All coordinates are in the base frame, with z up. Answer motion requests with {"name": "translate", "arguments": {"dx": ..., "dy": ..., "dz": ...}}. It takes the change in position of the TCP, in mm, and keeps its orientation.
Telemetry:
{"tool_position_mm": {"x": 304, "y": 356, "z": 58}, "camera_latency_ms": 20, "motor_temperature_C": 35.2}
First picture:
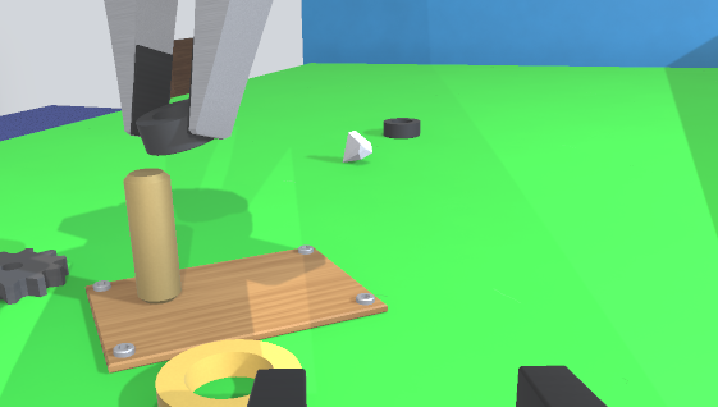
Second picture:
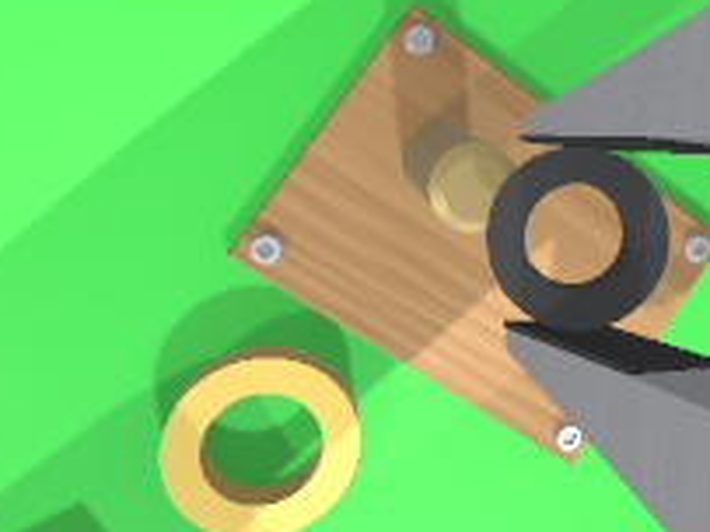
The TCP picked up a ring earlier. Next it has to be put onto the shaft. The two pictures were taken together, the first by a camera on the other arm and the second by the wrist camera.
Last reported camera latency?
20 ms
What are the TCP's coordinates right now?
{"x": 304, "y": 356, "z": 58}
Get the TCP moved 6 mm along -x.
{"name": "translate", "arguments": {"dx": -6, "dy": 0, "dz": 0}}
